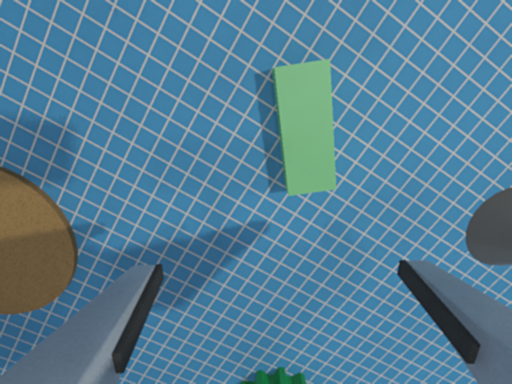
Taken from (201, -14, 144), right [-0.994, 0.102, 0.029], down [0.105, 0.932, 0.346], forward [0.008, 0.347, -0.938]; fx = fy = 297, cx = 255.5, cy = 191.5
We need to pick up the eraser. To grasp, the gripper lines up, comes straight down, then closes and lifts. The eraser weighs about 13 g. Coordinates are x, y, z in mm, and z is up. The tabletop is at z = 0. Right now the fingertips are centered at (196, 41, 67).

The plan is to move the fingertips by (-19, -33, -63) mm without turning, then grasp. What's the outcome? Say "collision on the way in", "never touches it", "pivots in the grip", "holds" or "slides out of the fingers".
holds
